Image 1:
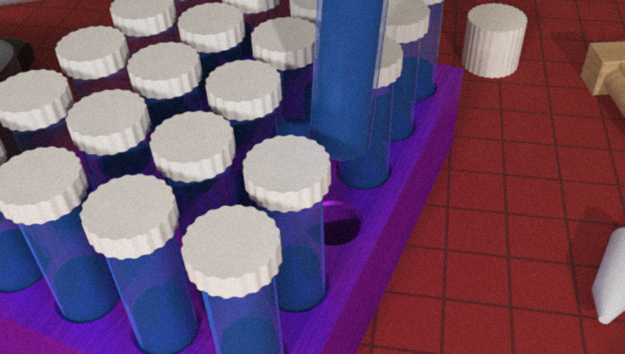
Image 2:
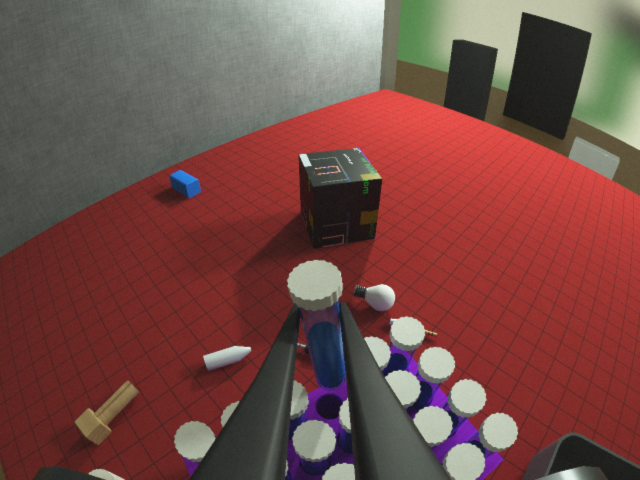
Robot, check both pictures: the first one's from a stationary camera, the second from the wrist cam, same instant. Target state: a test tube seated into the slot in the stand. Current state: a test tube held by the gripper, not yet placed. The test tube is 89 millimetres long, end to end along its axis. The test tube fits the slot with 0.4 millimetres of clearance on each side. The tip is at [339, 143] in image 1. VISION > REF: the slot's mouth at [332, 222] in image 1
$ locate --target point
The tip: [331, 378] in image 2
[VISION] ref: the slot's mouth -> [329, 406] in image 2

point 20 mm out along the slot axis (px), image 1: [332, 178]
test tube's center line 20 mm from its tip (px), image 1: [345, 84]
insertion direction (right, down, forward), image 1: [0.03, 0.73, 0.68]
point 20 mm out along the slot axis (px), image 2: [330, 395]
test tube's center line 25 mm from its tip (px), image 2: [327, 358]
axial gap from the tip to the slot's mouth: 36.7 mm
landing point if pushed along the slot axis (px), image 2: [329, 401]
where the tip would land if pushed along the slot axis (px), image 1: [340, 229]
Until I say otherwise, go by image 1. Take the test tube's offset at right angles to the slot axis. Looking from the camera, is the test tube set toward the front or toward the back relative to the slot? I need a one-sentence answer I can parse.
It is set toward the front.
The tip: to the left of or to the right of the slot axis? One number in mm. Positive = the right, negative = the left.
2.4
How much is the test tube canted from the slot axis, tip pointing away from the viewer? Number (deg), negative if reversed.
-3
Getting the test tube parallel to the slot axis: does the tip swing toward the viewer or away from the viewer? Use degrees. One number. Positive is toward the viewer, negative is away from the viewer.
-3
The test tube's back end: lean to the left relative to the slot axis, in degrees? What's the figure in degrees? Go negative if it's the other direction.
-5
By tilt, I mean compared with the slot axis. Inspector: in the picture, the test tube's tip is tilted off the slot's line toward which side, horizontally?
Left
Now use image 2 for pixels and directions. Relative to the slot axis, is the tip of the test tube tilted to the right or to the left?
right
